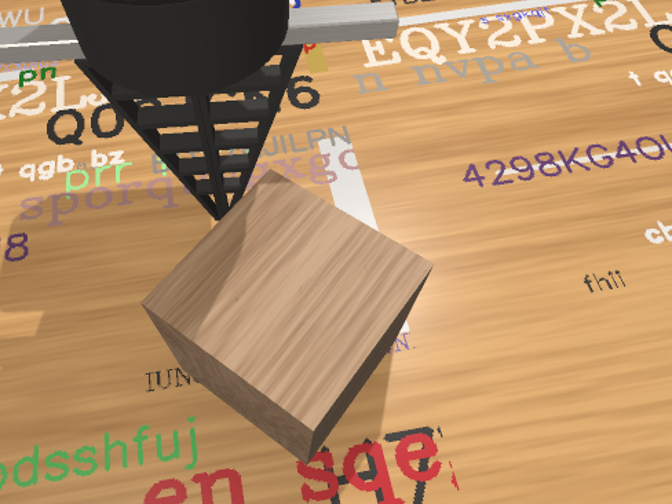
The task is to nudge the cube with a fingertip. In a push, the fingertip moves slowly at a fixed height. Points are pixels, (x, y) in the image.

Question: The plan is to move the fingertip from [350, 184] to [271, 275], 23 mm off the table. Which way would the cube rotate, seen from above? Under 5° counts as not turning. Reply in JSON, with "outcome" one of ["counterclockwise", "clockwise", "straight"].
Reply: {"outcome": "counterclockwise"}
